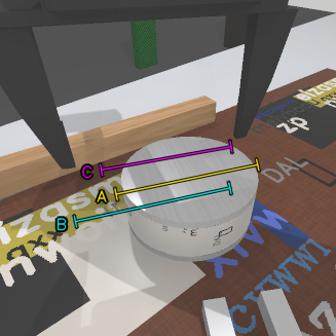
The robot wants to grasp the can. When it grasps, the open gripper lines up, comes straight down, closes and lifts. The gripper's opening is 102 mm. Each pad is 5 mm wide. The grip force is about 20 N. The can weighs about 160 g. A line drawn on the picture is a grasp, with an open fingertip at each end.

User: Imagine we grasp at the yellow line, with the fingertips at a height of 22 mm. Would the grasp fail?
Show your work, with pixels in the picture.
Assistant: Open fingertips: [116, 194] and [257, 164]
Way in: clear.
The fingers overlap it by 13 mm from their tips.
Width at the pads: 83 mm
Once gripped, the pads press on it about 5° from head-on.
Weight: about 160 g
Center of mass: [189, 192], 9 mm horizontally from the middle of where it's gripped
The pads can hold that.
Answer: No.
